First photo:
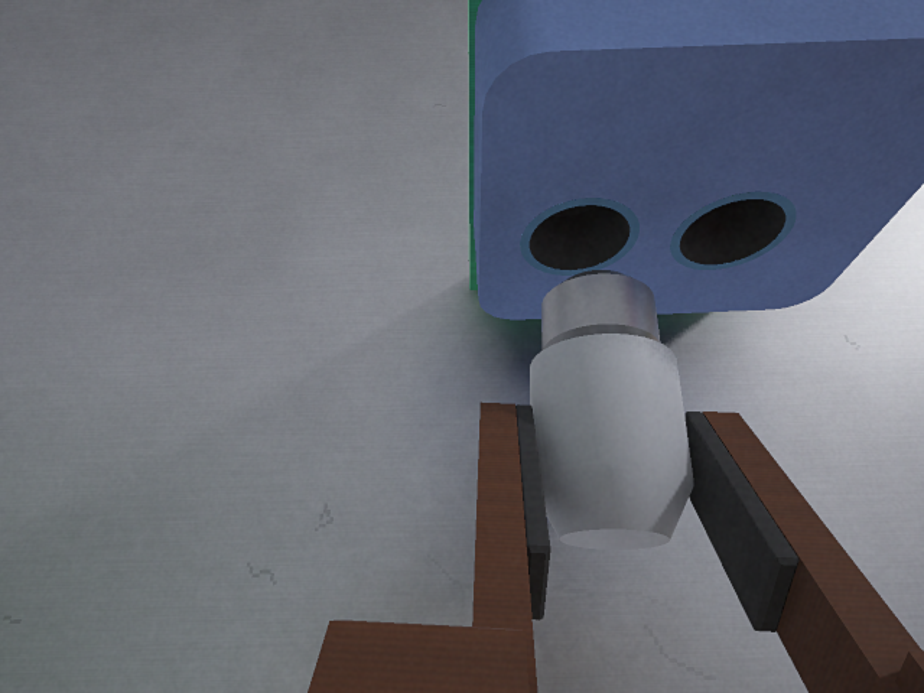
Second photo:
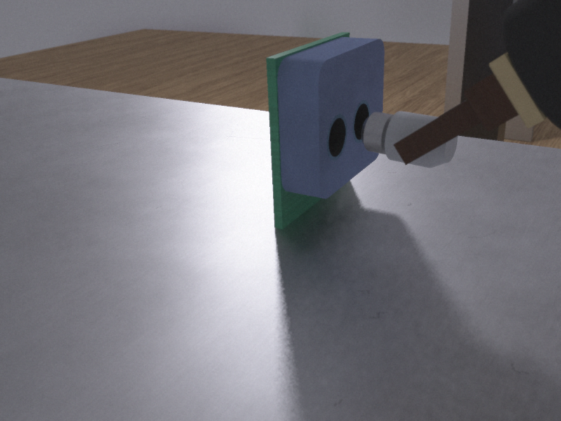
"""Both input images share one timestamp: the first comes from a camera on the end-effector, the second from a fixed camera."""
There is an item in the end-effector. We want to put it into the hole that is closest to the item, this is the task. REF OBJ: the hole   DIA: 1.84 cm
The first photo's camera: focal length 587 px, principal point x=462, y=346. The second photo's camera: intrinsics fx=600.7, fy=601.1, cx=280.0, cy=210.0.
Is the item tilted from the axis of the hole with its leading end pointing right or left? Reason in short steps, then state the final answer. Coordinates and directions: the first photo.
Leading end at x=595, y=292
30 mm back along its center line: x=608, y=471
If it were straight, that would be at x=628, y=470
The difference has a component of 19.7 px left
At about 7.39 px/mm, that's 19.7 / 7.39 = 2.7 mm
Its tail end leans asin(2.7 / 30) = 5° that way, so its leading end points right
Answer: Right

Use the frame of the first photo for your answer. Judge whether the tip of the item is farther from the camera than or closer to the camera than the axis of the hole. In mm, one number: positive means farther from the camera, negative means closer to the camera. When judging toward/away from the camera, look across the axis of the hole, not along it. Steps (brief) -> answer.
The first photo: leading end at x=595, y=292, hole at x=579, y=239
The second photo: leading end at x=367, y=130, hole at x=337, y=137
Let g be the gap along the axis, d the offset away from the first photo's camera, and s the offset to the right in the first photo
s ≈ 1.3 mm
In the first photo it looks 8.9 mm out along the axis: 0.78 g + 0.62 d = 8.9
In the second photo it looks -4.9 mm across the axis (down is positive): 0.82 d - 0.58 s = -4.9
Solving: g = 15.4 mm, d = -5.1 mm
Answer: -5.1

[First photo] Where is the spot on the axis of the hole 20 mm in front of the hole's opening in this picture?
x=595, y=333

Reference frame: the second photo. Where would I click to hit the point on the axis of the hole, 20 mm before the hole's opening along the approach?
x=377, y=142

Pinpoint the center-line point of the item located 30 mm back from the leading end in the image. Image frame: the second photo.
x=430, y=142

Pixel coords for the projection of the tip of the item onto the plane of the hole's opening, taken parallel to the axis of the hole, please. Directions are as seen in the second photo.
x=337, y=126

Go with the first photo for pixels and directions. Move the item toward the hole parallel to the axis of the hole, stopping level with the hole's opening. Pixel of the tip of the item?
x=582, y=220

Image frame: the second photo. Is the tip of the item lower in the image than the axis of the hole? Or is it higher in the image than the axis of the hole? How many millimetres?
Higher, 4.9 mm

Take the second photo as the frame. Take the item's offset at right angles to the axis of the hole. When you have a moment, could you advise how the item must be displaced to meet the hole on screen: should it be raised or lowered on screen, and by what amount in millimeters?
Lowered, 4.9 mm
